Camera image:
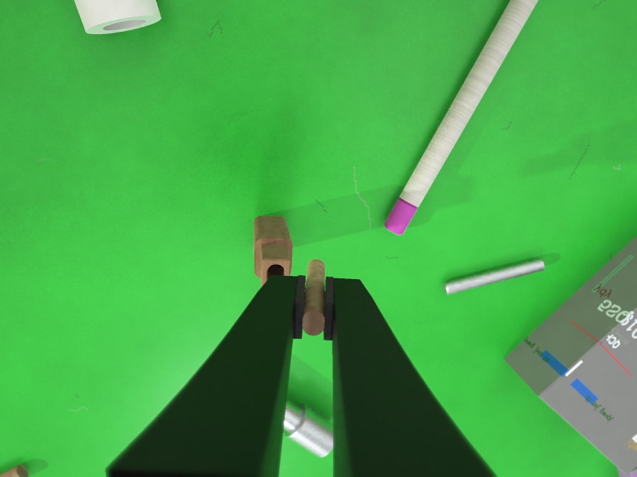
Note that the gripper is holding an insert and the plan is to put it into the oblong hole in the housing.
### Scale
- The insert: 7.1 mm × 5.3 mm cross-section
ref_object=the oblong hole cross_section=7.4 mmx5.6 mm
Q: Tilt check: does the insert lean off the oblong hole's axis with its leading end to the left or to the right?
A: right
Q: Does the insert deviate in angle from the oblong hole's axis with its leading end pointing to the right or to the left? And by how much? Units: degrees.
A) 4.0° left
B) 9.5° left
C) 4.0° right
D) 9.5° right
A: D
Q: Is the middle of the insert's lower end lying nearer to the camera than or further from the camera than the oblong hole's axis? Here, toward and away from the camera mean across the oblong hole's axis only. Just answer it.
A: nearer
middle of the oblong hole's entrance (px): (275, 275)
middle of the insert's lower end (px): (316, 269)
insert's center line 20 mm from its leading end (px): (314, 301)
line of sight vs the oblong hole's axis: 23.4°
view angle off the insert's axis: 24.6°
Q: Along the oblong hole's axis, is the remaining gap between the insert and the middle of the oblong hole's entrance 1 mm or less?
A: no
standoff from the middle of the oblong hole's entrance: 8.2 mm
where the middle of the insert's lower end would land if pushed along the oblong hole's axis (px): (312, 259)
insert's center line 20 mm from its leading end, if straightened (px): (326, 298)
